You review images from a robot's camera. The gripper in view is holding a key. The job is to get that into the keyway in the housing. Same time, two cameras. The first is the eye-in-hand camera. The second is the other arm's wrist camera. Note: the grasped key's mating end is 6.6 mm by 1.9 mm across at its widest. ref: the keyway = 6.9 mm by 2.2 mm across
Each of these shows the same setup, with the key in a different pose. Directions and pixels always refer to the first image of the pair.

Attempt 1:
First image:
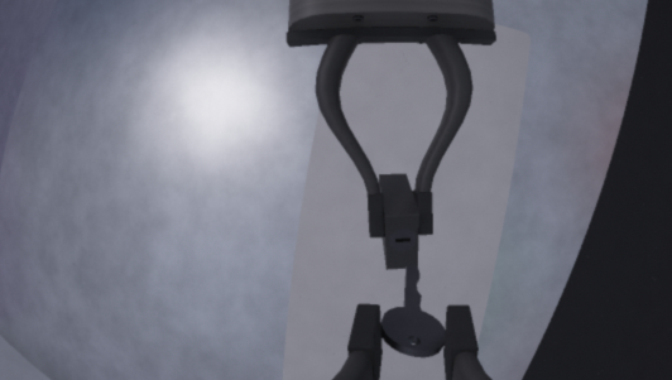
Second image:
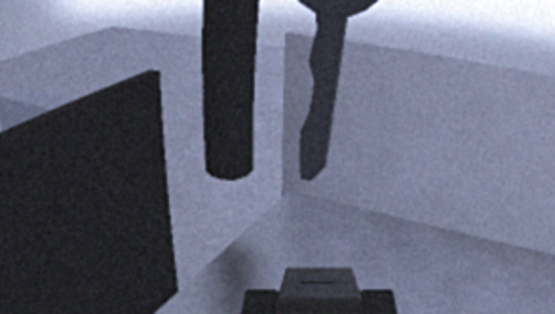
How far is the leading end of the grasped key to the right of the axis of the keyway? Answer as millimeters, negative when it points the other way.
2.1
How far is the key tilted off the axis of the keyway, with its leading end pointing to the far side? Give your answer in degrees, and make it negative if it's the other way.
8.6
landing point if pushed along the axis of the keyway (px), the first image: (407, 239)
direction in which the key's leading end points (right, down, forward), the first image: [0.01, -0.38, 0.92]

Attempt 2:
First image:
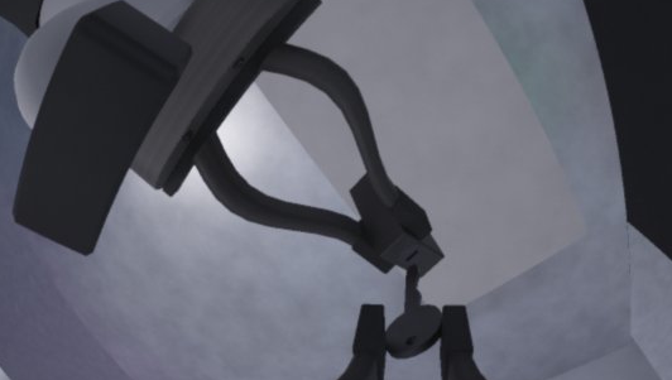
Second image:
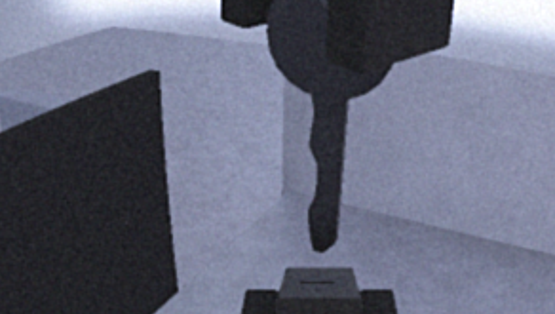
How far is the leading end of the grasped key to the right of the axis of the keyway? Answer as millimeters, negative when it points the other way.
-1.3
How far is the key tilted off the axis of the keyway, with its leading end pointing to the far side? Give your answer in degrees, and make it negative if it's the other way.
26.9
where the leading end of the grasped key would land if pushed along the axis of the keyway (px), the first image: (407, 254)
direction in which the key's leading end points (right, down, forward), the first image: [0.01, -0.38, 0.92]
